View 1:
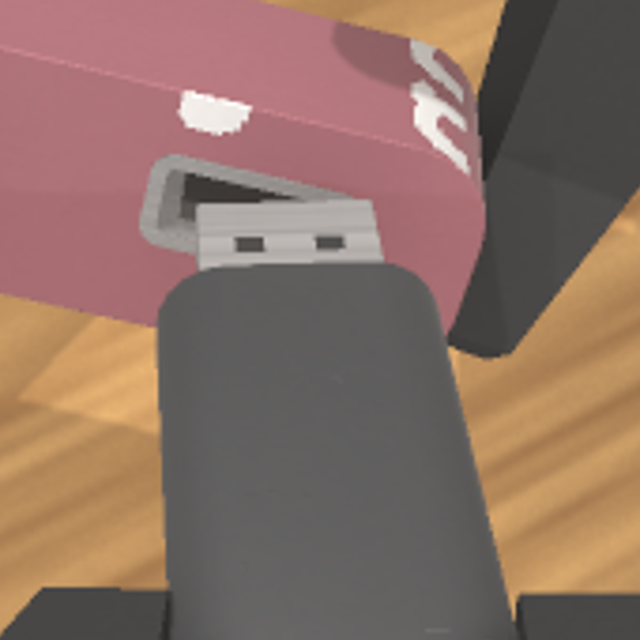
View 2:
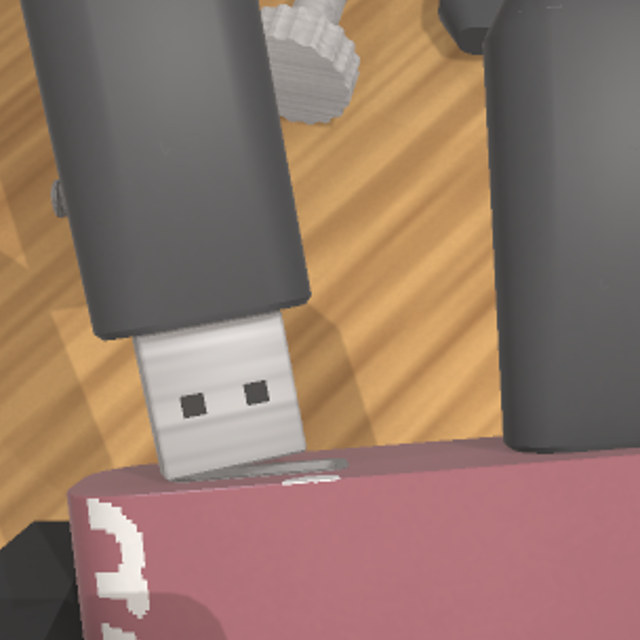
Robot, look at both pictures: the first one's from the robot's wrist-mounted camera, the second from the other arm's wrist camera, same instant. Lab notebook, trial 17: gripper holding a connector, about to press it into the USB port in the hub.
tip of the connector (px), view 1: (283, 229)
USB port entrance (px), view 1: (250, 220)
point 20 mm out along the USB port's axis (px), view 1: (236, 390)
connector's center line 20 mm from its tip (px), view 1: (307, 398)
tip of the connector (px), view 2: (234, 463)
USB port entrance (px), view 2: (261, 470)
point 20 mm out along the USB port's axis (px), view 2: (239, 229)
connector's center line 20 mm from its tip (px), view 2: (185, 223)
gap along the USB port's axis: 0.8 mm
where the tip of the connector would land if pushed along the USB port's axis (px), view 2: (234, 472)
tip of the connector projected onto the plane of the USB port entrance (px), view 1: (283, 223)

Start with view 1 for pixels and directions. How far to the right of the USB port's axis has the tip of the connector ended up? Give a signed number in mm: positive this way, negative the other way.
2.3

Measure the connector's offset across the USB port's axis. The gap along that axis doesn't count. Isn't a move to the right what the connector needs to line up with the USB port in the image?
No

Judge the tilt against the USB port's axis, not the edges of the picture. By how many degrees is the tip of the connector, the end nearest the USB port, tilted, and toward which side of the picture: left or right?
6° to the left

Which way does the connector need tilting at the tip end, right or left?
Right

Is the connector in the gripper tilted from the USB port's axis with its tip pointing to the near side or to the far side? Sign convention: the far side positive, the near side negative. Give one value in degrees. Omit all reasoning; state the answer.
1

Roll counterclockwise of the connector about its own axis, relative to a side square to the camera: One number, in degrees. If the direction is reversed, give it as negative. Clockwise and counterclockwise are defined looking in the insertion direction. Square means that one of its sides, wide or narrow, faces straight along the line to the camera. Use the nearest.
-8

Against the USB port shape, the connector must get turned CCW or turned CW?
CW

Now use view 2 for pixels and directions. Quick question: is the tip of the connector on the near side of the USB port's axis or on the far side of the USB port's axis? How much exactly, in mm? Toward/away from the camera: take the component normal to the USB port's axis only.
0.2 mm to the near side
